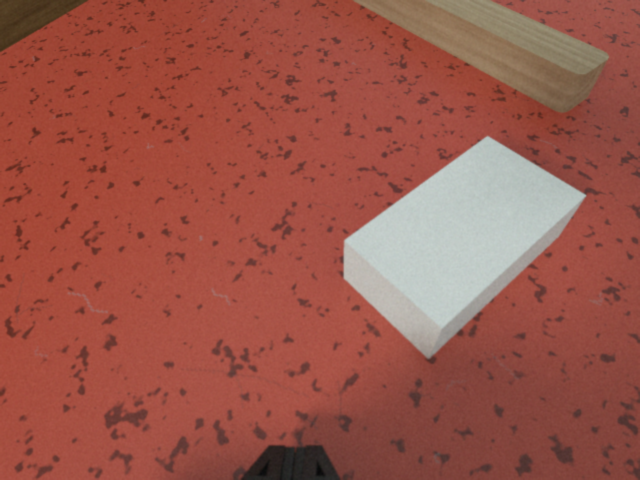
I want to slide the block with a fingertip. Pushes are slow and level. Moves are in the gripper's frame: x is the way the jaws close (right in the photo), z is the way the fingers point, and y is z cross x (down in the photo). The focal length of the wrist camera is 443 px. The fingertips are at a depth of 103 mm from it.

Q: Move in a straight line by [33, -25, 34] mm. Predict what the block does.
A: It slides along with almost no turn.

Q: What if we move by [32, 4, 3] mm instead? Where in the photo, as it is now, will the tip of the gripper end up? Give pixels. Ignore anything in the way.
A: [432, 469]

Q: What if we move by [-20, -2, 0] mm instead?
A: [210, 459]
